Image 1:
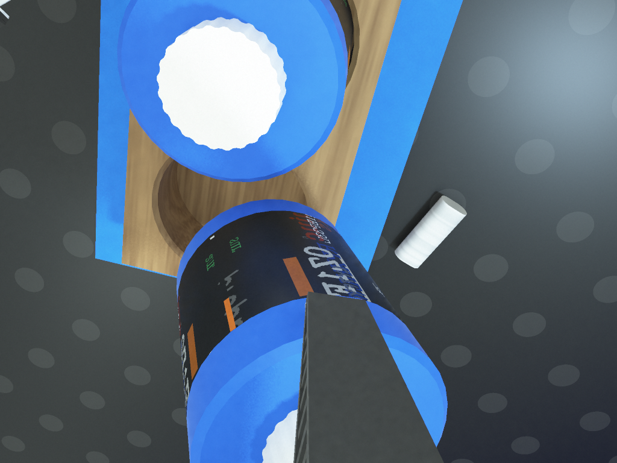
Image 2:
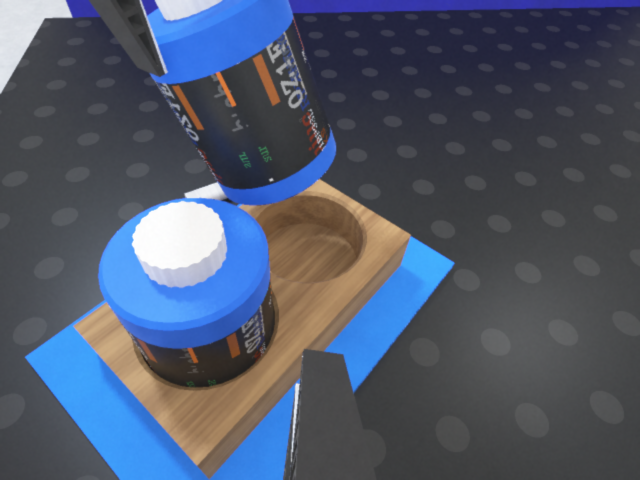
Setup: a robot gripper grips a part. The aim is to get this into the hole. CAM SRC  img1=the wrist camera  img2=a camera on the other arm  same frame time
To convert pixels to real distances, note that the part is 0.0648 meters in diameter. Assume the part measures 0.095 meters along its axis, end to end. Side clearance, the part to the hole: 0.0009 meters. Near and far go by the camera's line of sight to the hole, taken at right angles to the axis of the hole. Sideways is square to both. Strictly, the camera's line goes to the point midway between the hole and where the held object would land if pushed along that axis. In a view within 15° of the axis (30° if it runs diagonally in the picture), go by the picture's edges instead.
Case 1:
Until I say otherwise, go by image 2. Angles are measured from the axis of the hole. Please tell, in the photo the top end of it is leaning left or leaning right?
left
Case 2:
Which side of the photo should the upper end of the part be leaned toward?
The right.
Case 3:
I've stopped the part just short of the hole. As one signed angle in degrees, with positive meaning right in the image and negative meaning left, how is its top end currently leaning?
-20°
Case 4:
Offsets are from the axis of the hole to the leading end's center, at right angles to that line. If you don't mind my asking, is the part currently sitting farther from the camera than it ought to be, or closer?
farther
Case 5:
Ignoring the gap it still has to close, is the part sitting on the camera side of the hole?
No
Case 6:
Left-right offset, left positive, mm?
15.8 mm
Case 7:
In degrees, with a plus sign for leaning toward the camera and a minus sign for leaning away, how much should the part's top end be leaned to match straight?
+6°
